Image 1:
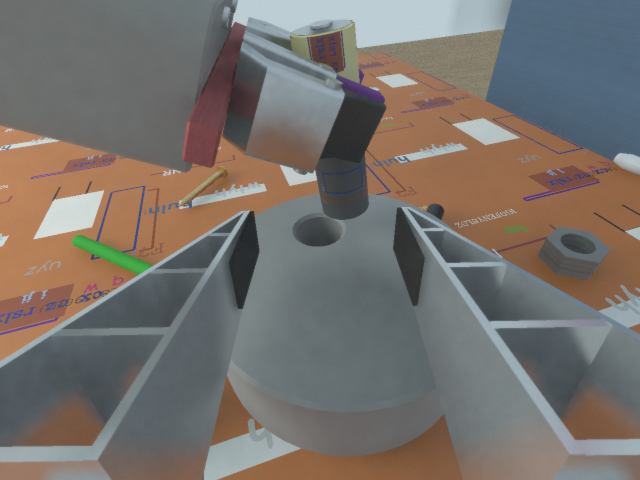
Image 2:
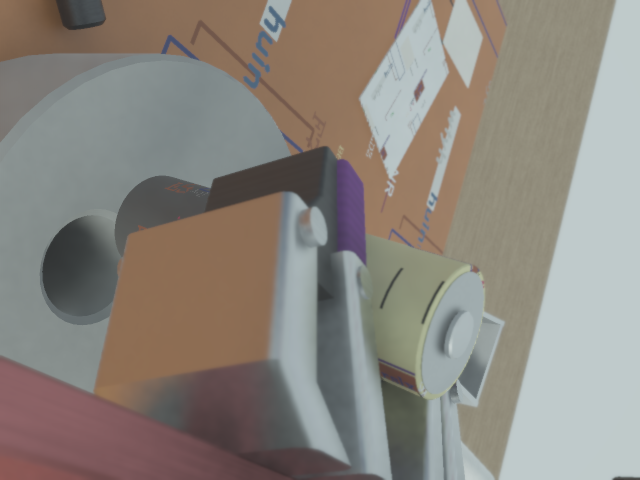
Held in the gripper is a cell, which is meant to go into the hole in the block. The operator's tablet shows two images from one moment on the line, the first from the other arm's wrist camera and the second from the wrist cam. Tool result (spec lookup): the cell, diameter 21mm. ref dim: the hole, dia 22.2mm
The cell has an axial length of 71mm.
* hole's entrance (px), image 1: (319, 228)

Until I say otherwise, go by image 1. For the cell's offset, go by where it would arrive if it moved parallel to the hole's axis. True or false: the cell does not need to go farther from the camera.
True

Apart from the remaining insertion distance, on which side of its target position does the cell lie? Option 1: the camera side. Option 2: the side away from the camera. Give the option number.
2
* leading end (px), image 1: (345, 206)
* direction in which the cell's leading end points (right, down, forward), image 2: [-0.78, -0.25, 0.58]
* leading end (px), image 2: (156, 224)
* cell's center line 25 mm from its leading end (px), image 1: (338, 155)
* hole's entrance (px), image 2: (93, 267)

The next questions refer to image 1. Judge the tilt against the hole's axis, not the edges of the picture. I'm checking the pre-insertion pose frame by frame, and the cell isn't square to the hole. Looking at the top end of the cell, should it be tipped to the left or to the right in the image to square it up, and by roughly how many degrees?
To the right, about 6.2°
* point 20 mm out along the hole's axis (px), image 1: (316, 192)
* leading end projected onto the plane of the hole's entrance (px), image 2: (121, 216)
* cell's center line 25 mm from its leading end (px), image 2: (239, 254)
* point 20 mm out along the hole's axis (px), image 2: (158, 285)
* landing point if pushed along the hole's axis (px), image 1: (345, 225)

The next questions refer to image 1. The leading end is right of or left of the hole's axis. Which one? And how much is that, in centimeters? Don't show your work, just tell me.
1.3 cm right

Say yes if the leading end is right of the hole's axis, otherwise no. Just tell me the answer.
yes

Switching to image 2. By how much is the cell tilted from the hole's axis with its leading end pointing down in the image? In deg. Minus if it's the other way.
-5.7

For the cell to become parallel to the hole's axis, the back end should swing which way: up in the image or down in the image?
up

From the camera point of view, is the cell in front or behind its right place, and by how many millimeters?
Behind, 4 mm

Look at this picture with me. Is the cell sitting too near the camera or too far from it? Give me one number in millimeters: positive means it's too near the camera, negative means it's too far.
-4 mm
